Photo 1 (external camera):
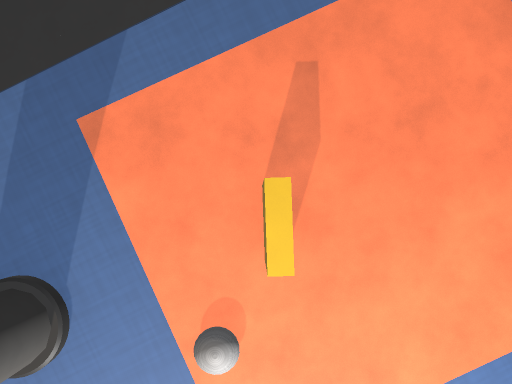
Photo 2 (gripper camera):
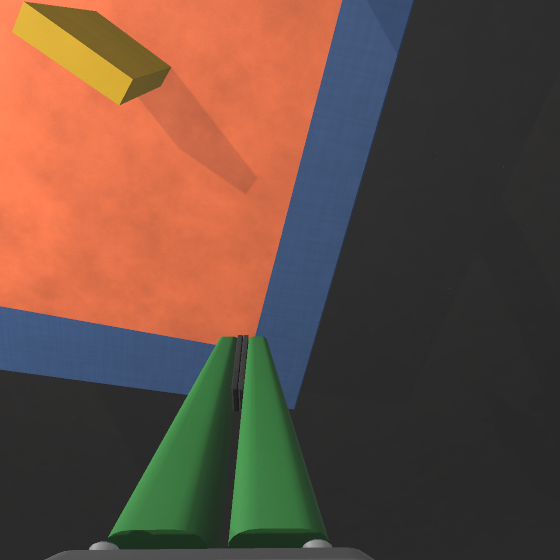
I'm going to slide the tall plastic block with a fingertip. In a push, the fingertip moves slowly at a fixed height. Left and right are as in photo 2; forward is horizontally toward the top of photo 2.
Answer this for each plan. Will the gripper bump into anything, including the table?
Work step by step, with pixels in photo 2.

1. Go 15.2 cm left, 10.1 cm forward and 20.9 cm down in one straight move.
Path of the gripper's tip: (243, 345) to (16, 15)
Height above the table: 30.6 cm to 9.7 cm
After 24.8 cm, a finger hits the tall plastic block at (33, 43).
Answer: Yes
